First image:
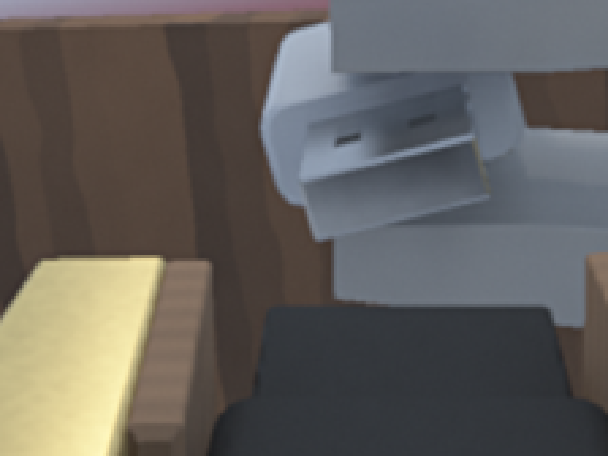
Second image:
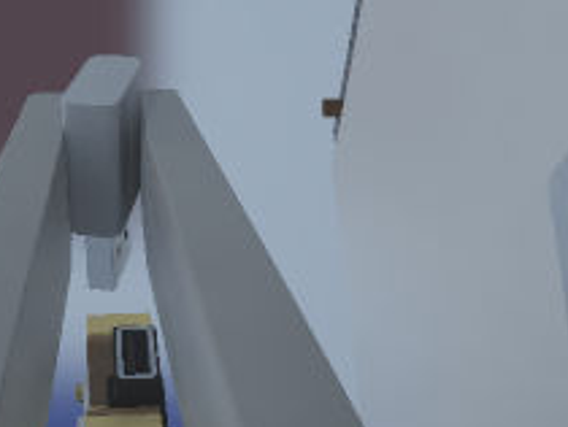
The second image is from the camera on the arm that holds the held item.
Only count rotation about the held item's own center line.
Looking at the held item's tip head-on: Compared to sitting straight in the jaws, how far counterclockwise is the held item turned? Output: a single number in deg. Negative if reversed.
+15
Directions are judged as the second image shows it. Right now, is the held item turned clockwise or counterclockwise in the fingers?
Clockwise
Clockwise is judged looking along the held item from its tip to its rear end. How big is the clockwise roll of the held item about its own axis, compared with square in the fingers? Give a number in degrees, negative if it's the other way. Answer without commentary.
-15
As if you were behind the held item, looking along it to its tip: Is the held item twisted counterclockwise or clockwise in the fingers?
Clockwise
